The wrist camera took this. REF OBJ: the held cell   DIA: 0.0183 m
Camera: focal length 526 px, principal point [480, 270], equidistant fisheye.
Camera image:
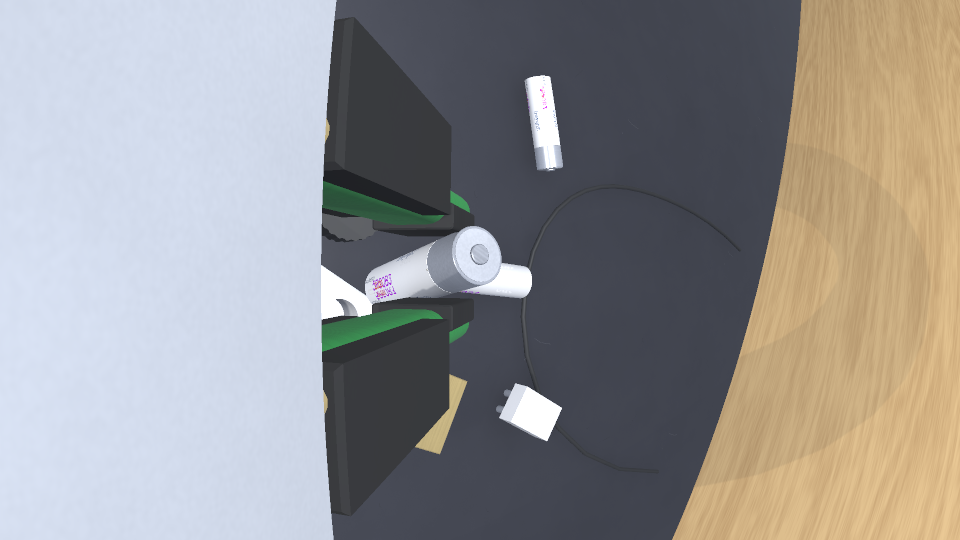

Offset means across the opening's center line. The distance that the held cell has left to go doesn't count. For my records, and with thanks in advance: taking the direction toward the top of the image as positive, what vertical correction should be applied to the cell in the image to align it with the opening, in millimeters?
-16 mm
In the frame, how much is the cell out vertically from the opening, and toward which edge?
16 mm, toward the top edge
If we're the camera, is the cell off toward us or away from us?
away from us
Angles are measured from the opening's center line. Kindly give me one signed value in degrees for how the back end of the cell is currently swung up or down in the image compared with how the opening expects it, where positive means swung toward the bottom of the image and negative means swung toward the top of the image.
-11°
